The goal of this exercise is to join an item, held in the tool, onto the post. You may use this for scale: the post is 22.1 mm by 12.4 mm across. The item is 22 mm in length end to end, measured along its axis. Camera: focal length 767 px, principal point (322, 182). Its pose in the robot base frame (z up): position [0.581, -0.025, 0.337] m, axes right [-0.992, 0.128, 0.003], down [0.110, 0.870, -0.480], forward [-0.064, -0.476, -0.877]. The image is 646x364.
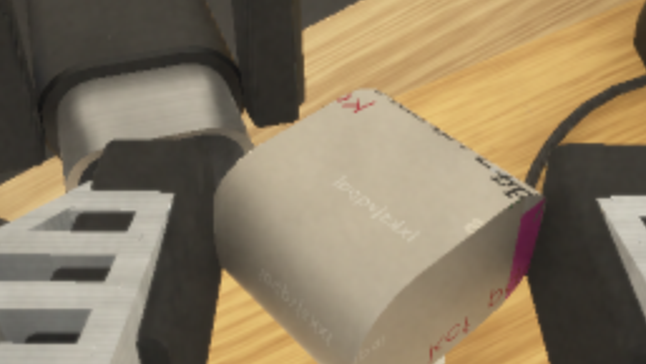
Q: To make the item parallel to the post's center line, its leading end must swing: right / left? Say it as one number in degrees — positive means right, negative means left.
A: 21
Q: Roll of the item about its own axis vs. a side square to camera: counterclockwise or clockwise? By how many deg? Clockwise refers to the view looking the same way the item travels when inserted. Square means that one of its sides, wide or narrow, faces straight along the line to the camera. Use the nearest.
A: 31° clockwise
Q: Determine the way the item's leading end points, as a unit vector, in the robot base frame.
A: [0.55, -0.80, -0.25]
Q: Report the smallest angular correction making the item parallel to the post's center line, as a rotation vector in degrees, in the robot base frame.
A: [3, 8, -20]
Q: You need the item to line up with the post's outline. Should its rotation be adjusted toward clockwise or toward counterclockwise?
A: It should be adjusted toward clockwise.
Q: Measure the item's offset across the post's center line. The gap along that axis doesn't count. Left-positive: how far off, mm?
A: -15 mm
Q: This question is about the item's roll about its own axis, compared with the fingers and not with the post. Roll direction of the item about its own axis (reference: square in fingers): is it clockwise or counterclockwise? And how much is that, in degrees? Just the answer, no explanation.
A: 4° counterclockwise
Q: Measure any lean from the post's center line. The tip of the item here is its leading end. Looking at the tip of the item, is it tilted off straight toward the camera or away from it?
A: Toward
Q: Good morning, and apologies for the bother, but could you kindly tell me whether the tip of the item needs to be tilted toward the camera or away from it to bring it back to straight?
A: Away
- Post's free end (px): (165, 180)
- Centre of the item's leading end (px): (305, 178)
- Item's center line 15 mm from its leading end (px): (402, 255)
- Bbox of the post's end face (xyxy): [66, 128, 258, 230]
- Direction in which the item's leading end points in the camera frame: [-0.65, -0.51, 0.56]
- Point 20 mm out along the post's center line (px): (201, 306)
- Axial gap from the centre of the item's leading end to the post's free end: 8 mm
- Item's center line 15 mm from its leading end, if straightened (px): (353, 272)
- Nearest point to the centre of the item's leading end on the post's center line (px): (178, 225)
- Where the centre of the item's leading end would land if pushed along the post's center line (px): (284, 137)
